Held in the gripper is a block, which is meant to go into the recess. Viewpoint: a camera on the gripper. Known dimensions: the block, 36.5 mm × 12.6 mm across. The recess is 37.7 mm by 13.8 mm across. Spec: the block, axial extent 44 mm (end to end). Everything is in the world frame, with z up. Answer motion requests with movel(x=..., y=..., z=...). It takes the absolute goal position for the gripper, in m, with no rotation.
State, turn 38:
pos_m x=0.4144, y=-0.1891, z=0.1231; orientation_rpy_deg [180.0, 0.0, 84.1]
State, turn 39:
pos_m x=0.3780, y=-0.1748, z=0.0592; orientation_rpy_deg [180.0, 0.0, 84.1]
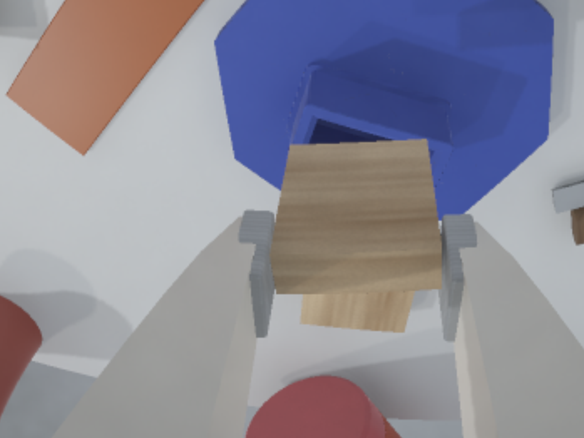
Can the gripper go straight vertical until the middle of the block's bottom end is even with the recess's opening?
movel(x=0.3780, y=-0.1748, z=0.0379)
